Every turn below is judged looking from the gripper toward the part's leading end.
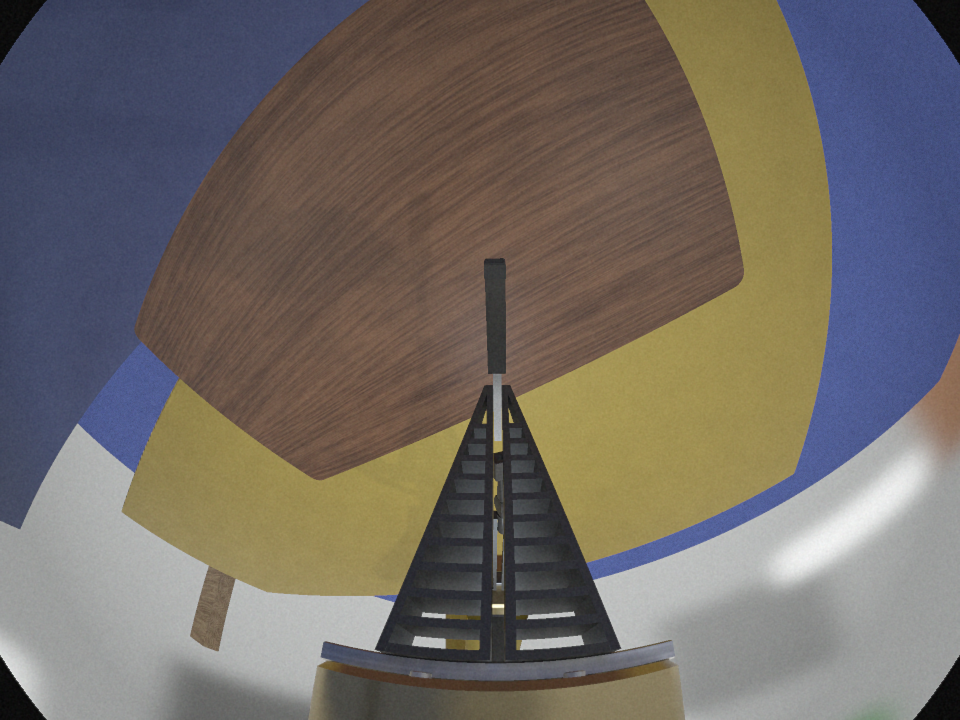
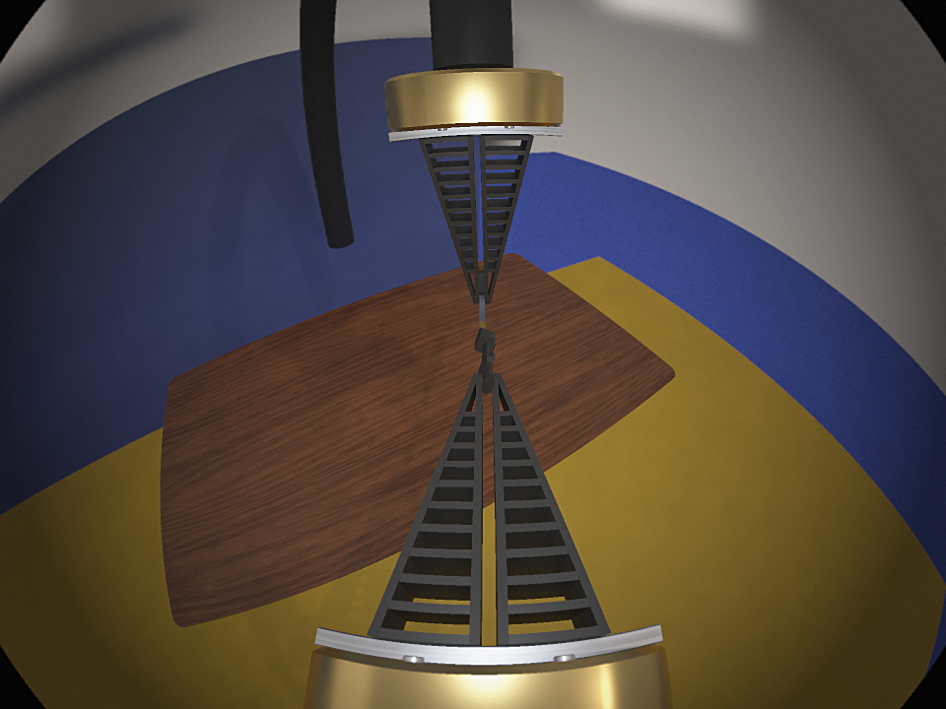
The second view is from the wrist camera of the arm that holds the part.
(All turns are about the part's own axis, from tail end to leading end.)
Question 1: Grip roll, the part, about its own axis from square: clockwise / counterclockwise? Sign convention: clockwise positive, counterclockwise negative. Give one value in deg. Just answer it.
21
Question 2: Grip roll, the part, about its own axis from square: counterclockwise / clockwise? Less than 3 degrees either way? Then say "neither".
Clockwise
